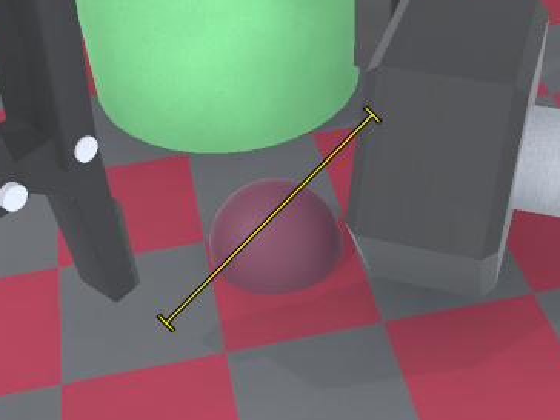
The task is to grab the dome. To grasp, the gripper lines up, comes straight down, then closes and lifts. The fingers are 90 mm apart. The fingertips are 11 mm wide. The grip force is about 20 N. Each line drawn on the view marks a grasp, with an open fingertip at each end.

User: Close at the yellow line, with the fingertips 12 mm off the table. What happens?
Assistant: It slips out of the fingers as they lift.
